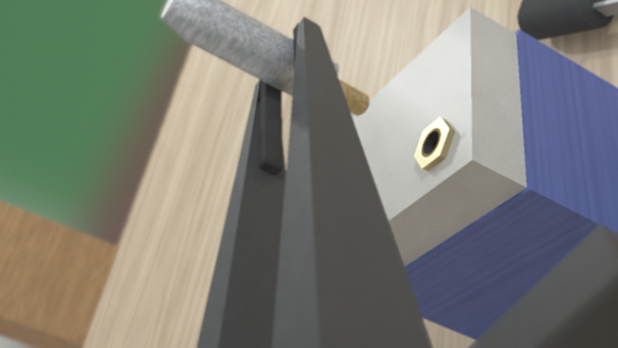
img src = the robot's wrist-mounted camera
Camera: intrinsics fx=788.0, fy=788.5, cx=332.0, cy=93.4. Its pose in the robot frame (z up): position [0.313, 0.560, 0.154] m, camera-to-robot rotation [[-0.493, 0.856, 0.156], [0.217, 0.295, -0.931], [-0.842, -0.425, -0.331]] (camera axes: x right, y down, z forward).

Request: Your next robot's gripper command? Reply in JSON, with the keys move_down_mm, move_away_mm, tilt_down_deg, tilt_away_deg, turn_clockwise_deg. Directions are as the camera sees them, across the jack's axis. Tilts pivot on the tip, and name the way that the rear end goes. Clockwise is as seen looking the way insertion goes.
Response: {"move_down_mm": 0.5, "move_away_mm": 0.3, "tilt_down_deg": 1, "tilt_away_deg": 1, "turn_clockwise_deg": 0}
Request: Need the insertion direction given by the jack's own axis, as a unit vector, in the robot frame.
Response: [0.00, 0.00, -1.00]
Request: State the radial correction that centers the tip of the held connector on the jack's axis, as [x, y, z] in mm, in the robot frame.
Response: [0.5, -0.2, 0.0]
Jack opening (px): (431, 142)
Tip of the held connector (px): (365, 106)
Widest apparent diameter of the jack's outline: 26 px
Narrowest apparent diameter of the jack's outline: 12 px
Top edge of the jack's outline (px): (437, 130)
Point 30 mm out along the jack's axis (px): (324, 88)
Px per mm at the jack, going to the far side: 1.9
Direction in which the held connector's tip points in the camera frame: [0.83, 0.44, 0.34]
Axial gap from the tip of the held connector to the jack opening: 19.4 mm
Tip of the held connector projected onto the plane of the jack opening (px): (432, 141)
